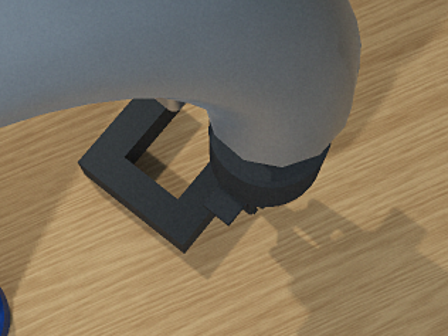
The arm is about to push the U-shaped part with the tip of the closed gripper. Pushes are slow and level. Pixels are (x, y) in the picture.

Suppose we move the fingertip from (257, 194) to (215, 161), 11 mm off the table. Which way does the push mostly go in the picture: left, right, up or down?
left

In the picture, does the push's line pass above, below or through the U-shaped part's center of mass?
Above it

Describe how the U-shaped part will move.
It slides, and turns counterclockwise by about 15° (seen from above).
